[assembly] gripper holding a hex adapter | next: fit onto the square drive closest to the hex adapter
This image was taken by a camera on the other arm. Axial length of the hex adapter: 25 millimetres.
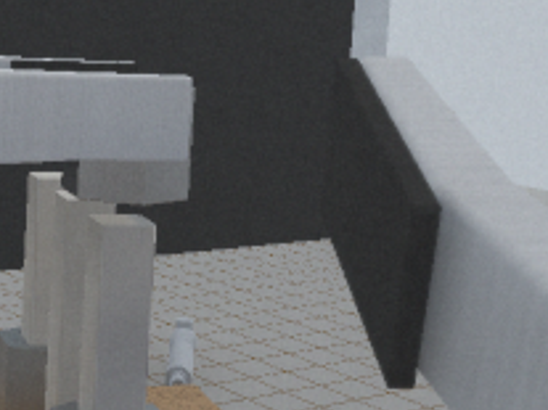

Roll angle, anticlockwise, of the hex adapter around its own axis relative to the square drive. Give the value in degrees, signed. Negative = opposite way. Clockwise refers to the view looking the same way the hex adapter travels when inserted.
0
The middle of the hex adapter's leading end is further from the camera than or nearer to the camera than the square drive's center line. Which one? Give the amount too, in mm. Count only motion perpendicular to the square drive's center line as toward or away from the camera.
Hard to tell from this view: somewhere between 5 mm nearer and 9 mm further. A closer look or another angle would help.
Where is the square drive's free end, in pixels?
(122, 220)
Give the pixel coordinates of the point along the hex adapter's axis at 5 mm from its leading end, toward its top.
(124, 172)
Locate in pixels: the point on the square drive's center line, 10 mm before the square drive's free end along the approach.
(124, 176)
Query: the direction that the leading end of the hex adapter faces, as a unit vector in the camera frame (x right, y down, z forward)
[-0.05, 0.99, 0.10]
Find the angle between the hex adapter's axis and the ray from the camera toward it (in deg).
81 degrees
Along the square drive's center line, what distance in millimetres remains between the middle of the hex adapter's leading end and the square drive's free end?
6 mm
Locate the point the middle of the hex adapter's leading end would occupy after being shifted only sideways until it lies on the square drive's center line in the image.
(123, 193)
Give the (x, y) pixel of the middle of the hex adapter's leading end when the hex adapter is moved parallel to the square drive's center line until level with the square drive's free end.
(122, 220)
